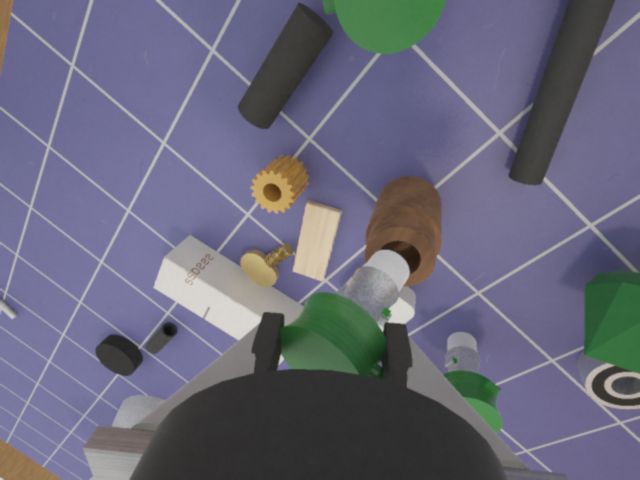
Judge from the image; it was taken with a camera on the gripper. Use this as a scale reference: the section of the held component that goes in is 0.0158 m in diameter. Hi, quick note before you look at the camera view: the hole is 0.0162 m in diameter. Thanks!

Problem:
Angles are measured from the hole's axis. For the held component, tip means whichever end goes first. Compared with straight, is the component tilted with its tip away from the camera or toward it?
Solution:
It's tilted with its tip toward the camera.

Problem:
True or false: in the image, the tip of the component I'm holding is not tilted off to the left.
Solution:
True

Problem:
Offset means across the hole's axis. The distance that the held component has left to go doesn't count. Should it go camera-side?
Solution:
Yes.

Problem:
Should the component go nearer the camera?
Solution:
Yes

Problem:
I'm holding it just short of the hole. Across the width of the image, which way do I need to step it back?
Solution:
To the right.
